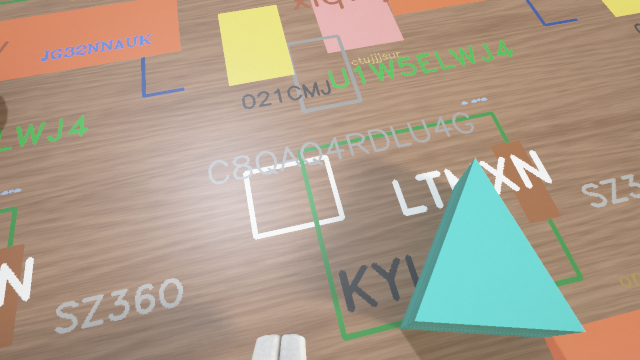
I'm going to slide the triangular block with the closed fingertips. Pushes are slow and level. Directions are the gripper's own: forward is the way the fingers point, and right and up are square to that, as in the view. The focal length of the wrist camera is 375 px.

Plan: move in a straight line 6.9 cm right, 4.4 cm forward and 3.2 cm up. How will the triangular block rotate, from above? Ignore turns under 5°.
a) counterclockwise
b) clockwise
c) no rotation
b

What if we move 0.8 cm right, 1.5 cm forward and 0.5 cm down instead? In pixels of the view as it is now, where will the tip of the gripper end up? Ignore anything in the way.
[311, 313]
